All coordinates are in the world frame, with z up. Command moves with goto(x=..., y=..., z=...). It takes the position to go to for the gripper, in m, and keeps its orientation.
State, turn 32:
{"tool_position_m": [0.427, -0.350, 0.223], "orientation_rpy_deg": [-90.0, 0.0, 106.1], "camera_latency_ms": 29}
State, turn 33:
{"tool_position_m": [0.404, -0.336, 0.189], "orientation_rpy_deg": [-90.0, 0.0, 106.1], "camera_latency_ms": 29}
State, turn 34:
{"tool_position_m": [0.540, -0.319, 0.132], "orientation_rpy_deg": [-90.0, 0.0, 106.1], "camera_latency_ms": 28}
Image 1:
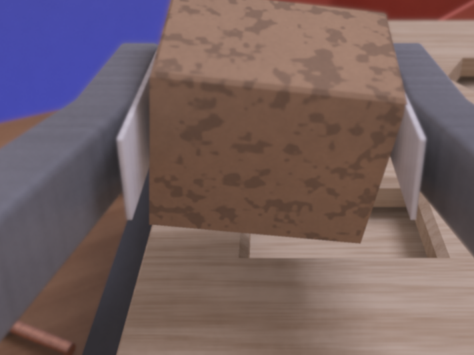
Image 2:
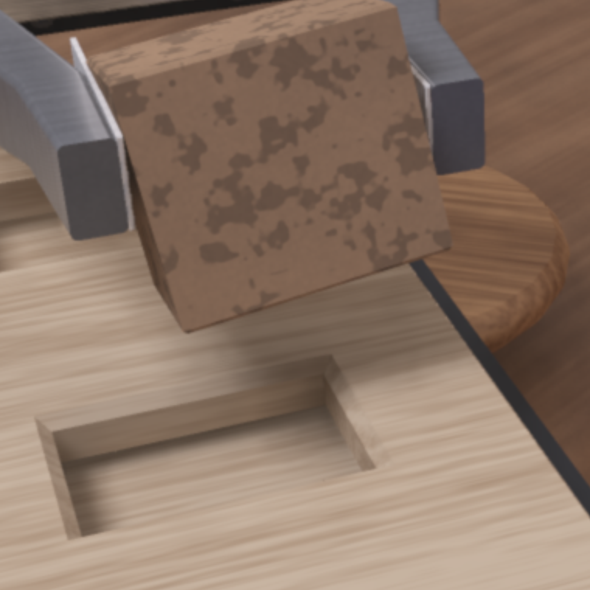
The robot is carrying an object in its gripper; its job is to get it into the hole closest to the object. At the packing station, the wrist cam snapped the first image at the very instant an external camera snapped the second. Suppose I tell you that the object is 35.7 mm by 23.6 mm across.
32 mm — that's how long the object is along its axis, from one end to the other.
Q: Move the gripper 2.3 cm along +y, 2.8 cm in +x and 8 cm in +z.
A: goto(x=0.568, y=-0.296, z=0.212)
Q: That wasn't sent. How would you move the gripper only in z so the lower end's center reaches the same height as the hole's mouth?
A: goto(x=0.540, y=-0.319, z=0.117)
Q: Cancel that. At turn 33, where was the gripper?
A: [0.404, -0.336, 0.189]
